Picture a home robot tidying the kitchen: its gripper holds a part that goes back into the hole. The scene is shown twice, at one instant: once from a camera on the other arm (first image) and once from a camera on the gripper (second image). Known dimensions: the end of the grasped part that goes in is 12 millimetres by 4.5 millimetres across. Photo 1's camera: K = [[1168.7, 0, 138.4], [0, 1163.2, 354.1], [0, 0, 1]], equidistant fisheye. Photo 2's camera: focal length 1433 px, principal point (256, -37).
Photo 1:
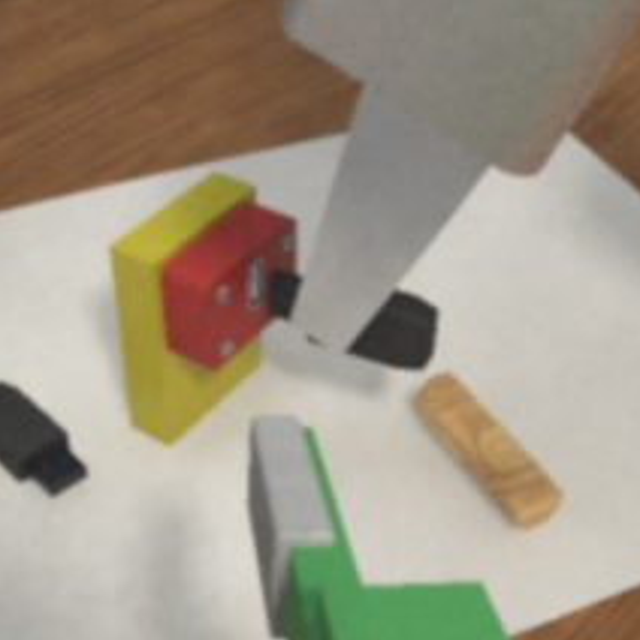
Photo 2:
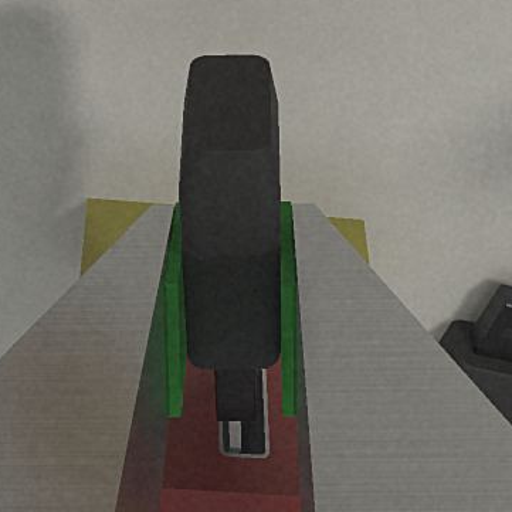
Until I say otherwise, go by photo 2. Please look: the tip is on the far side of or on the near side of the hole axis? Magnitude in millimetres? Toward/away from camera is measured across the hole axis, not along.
Far side, 1 mm
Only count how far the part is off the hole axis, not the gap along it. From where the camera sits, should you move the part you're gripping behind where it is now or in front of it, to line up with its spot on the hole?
In front
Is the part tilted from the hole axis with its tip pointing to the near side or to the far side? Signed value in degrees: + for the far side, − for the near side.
1
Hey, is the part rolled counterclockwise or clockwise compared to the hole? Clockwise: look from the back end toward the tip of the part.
Clockwise
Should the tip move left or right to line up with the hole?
Right
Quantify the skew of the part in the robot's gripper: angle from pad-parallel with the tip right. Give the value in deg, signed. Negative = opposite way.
0
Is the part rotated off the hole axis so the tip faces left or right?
Right
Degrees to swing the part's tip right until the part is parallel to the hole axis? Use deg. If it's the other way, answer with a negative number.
-8
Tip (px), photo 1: (270, 291)
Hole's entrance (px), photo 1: (255, 285)
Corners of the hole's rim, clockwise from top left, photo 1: (249, 269), (261, 259), (262, 299), (250, 309)
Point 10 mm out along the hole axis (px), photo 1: (289, 298)
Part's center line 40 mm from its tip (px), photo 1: (422, 337)
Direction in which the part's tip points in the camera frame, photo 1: [-0.85, -0.29, 0.45]
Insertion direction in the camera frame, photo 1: [-0.76, -0.37, 0.54]
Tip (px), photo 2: (236, 379)
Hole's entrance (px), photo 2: (243, 409)
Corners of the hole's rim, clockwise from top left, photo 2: (222, 365), (262, 368), (265, 455), (223, 452)
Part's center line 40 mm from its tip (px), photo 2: (229, 118)
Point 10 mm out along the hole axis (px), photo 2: (254, 352)
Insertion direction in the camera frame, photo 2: [-0.14, 0.82, 0.56]
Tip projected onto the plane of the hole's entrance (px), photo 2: (232, 400)
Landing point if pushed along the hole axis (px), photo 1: (258, 286)
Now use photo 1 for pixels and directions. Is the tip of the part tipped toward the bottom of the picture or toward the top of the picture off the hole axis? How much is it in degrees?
Down, 6°
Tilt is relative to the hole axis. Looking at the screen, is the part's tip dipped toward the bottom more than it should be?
Yes
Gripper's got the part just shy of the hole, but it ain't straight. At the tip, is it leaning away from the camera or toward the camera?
Toward
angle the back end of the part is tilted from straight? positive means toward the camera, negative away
-6°
